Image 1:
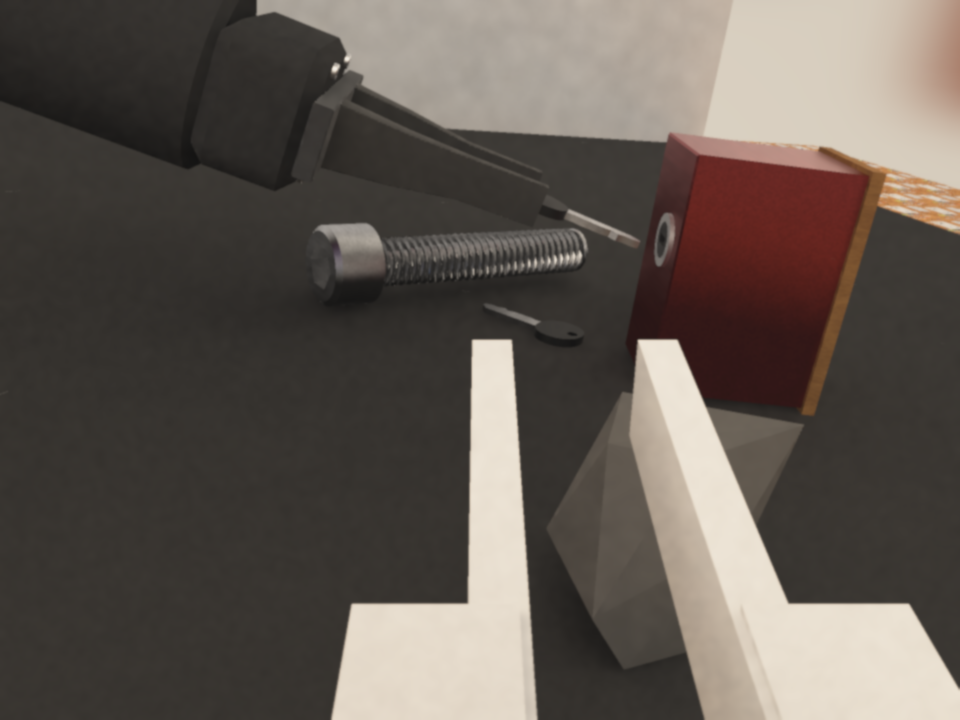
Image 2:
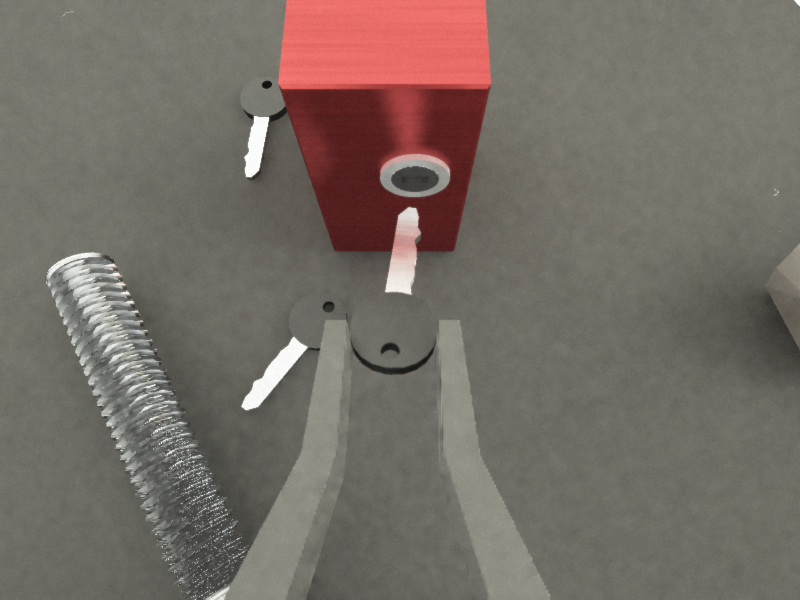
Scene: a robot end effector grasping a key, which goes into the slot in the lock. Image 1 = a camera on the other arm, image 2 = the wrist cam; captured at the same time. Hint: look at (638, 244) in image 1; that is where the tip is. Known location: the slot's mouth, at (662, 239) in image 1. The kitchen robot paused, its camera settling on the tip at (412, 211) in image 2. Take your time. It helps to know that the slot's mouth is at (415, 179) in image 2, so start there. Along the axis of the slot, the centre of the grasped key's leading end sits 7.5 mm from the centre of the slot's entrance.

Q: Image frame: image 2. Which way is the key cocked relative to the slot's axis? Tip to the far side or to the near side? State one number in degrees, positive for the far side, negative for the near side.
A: 15
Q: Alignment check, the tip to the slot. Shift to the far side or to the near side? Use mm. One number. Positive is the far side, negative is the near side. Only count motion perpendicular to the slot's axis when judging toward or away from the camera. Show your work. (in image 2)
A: Image 2: tip at (412, 211), slot at (415, 179)
Image 1: tip at (638, 244), slot at (662, 239)
Let g be the gap along the axis, d the offset away from image 2's camera, and s the offset to the right in image 2
s ≈ -0.8 mm
In image 2 it looks 7.9 mm out along the axis: 0.85 g + 0.53 d = 7.9
In image 1 it looks 2.6 mm across the axis (down is positive): 0.97 d + 0.23 s = 2.6
Solving: g = 7.5 mm, d = 2.9 mm
Answer: -2.9
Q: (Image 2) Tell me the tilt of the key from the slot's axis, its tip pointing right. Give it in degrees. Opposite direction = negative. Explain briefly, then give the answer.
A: Tip at (412, 211)
30 mm back along its center line: (397, 309)
If it were straight, that would be at (412, 323)
The difference has a component of 14.8 px left
At about 4.34 px/mm, that's 14.8 / 4.34 = 3.4 mm
Its tail end leans asin(3.4 / 30) = 7° that way, so its tip points right
Answer: 7
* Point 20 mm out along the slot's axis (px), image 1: (603, 232)
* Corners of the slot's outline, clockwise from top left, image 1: (661, 232), (665, 238), (663, 247), (659, 241)
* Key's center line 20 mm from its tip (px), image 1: (583, 221)
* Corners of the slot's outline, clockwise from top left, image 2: (401, 176), (428, 176), (428, 182), (401, 182)
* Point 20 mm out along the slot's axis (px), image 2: (415, 251)
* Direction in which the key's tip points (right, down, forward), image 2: [0.12, -0.82, 0.55]
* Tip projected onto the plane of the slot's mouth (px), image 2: (412, 185)
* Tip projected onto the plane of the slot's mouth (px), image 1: (660, 247)
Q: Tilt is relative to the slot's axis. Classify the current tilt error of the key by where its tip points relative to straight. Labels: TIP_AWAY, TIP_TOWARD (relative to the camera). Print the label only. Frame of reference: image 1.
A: TIP_TOWARD
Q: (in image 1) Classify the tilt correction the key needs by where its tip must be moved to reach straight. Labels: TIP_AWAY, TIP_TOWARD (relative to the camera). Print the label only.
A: TIP_AWAY
